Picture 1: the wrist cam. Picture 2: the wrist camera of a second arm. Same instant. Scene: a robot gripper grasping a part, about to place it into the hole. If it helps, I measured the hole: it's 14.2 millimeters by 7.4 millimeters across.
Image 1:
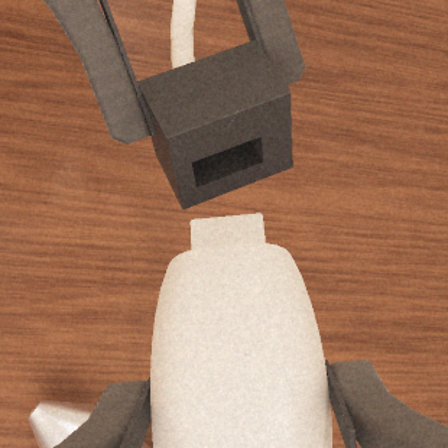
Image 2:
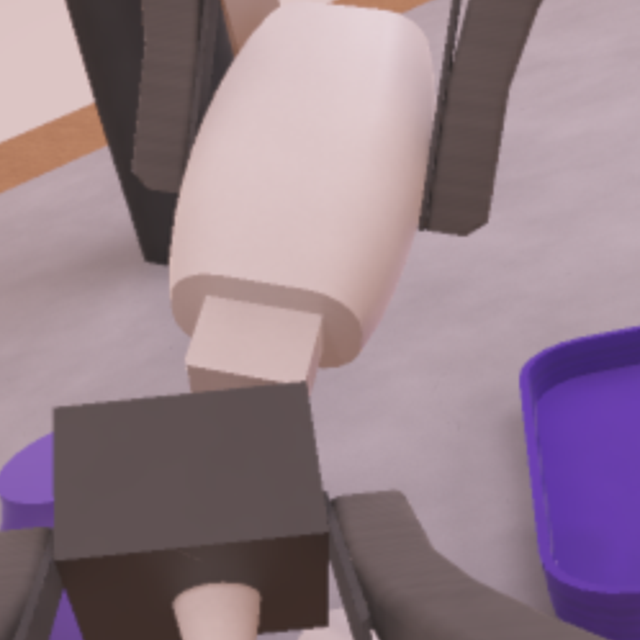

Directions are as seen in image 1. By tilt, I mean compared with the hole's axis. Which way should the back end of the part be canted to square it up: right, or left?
It should be canted right.
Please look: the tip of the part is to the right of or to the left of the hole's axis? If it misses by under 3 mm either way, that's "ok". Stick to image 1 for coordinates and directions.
Left
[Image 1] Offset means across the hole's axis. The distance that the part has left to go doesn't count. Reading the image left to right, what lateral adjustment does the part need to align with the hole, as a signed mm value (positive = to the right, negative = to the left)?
+6.0 mm
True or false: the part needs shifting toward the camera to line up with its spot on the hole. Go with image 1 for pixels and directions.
True
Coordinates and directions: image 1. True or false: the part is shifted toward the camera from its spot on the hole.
False
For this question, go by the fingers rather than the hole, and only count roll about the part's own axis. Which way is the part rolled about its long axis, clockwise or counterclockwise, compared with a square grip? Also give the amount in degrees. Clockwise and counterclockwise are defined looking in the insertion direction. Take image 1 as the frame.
0°
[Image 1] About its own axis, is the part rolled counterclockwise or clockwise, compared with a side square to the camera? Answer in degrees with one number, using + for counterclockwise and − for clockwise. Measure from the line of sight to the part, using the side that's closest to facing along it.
2
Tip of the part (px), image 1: (227,225)
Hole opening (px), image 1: (228,162)
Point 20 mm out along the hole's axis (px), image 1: (272,239)
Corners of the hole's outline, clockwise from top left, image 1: (191,162), (261,136), (263,162), (196,187)
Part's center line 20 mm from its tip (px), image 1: (234,320)
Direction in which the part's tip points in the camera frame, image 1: [-0.07, -0.83, 0.55]
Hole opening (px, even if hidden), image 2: (203,454)
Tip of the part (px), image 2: (244,390)
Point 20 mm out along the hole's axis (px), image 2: (189,297)
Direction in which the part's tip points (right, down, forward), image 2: [-0.26, 0.77, -0.58]
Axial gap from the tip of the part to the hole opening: 10.2 mm
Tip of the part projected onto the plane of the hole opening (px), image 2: (254,473)
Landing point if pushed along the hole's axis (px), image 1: (207,187)
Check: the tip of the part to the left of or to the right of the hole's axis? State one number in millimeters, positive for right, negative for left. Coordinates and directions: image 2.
5.0
